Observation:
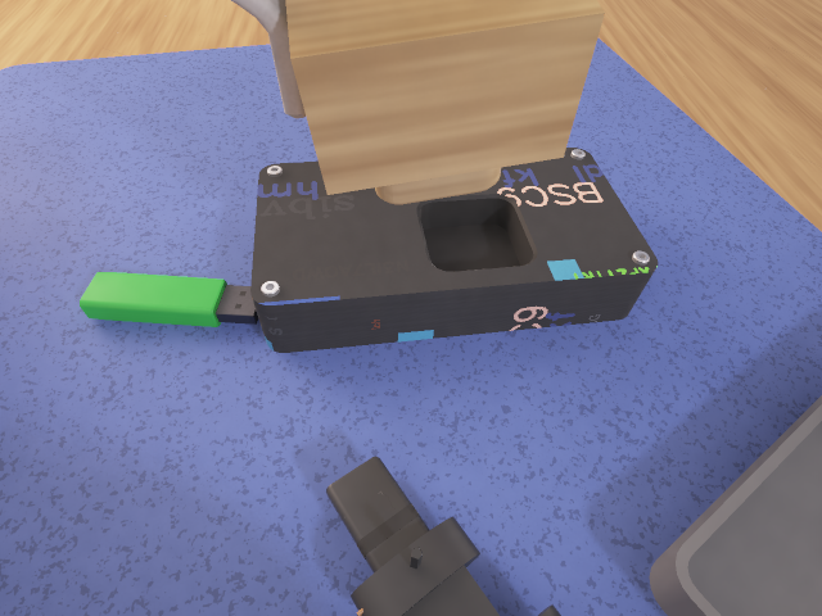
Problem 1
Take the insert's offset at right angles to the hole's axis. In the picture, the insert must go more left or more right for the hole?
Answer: More right

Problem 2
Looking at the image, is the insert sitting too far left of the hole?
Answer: Yes

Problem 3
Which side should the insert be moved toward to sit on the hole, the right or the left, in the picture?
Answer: right

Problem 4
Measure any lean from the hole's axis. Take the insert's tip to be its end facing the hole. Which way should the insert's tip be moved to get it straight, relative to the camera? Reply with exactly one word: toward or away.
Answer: toward

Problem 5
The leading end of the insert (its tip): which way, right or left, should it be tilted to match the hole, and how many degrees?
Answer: Left, 3°

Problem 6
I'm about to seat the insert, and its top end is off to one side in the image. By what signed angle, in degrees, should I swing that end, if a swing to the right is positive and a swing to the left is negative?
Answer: 3°

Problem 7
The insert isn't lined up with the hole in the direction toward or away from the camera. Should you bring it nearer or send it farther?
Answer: Farther

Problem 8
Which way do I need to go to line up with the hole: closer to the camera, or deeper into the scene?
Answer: Deeper into the scene.
